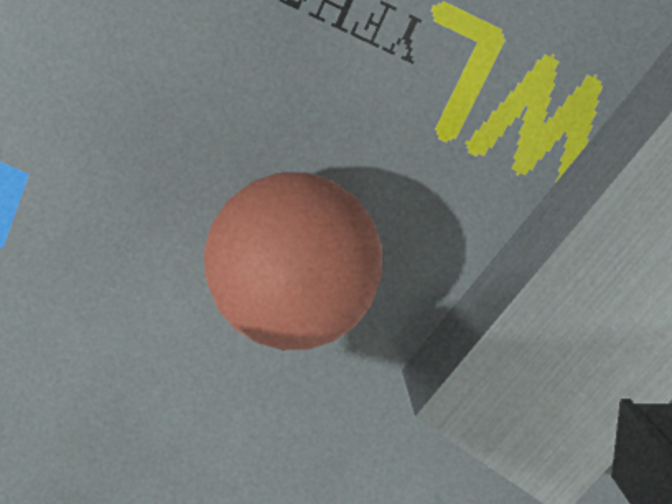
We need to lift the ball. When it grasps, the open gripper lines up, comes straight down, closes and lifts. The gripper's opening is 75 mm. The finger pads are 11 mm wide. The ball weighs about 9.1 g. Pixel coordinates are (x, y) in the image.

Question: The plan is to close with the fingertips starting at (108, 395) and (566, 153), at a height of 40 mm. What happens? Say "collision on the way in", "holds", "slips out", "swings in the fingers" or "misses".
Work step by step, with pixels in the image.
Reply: Way in: clear.
Between the pads: nothing. They close 9 mm short of it.
Answer: misses
